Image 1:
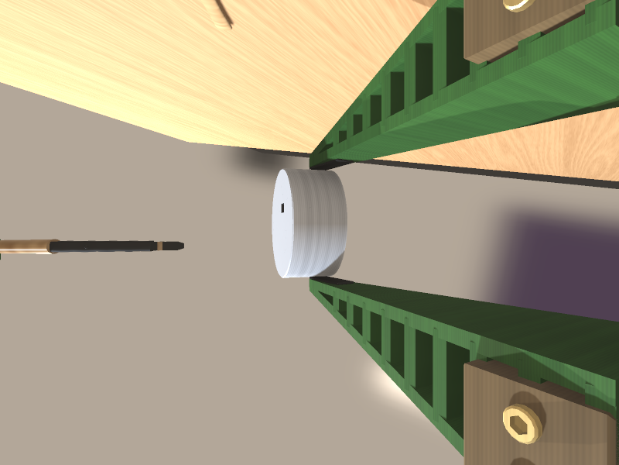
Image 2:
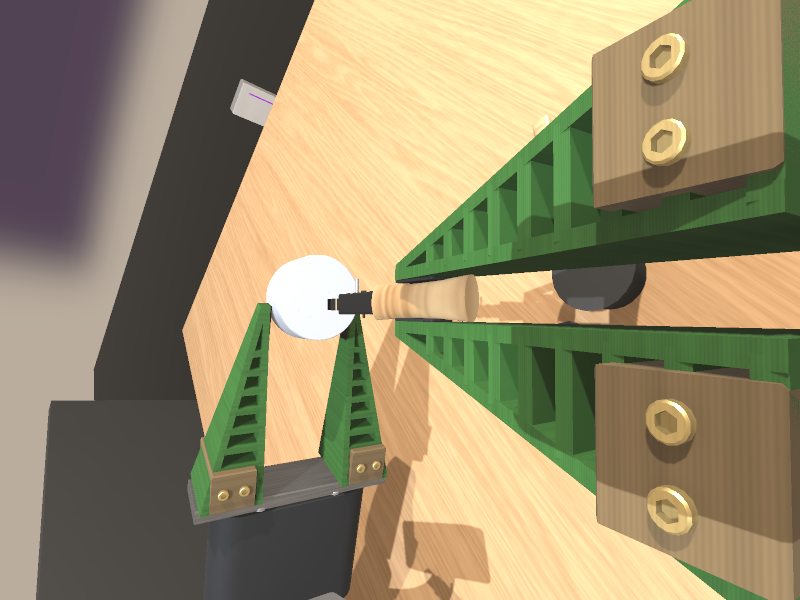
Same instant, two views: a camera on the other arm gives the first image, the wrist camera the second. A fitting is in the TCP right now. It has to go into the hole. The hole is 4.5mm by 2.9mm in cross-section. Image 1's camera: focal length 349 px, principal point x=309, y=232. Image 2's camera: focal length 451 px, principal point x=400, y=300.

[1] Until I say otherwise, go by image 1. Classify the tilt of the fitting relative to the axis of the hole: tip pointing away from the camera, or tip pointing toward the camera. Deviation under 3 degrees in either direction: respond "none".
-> none
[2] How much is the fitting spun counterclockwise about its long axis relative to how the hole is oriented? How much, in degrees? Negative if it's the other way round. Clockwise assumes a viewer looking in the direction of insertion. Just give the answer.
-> 0
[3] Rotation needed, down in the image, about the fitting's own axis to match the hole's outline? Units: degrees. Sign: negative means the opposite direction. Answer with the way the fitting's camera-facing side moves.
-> 0
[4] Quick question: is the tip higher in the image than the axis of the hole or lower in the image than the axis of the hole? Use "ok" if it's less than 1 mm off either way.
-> Lower
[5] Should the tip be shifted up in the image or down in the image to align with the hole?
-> Up
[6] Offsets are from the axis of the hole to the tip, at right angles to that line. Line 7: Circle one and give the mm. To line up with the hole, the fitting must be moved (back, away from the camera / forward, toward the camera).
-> Back, away from the camera, 0.8 mm
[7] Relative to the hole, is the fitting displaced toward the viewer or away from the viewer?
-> Toward the viewer
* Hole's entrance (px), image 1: x=282, y=208
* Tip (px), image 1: x=183, y=245
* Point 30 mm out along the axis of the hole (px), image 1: x=181, y=206
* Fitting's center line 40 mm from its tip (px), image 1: x=20, y=246
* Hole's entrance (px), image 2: x=330, y=304
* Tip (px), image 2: x=332, y=304
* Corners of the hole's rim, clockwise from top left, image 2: x=327, y=299, x=334, y=299, x=334, y=310, x=327, y=310
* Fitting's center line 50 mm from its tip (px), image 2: x=411, y=300
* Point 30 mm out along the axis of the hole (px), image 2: x=363, y=303
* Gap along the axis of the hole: 29.2 mm
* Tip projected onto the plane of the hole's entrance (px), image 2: x=303, y=305
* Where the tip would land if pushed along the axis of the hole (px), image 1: x=282, y=244
